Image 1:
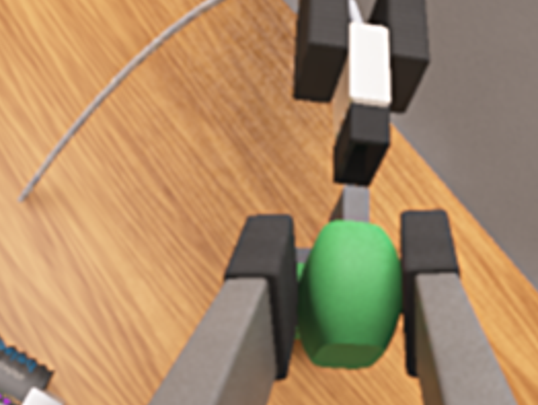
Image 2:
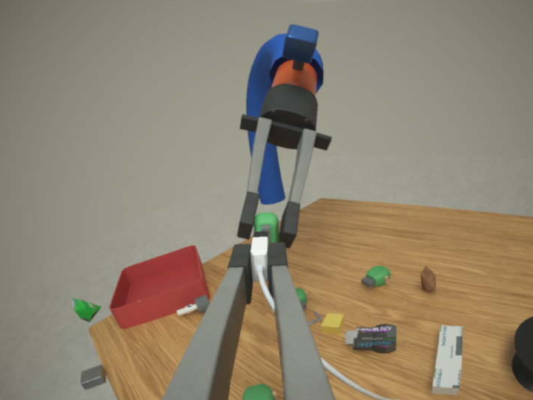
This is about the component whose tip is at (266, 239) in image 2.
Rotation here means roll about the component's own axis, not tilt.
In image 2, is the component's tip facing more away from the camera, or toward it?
toward
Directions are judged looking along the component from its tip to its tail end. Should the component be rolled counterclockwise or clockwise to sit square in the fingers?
clockwise
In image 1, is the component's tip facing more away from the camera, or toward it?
away
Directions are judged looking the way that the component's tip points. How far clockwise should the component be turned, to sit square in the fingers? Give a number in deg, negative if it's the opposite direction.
-16
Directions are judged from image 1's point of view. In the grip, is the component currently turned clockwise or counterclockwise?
clockwise
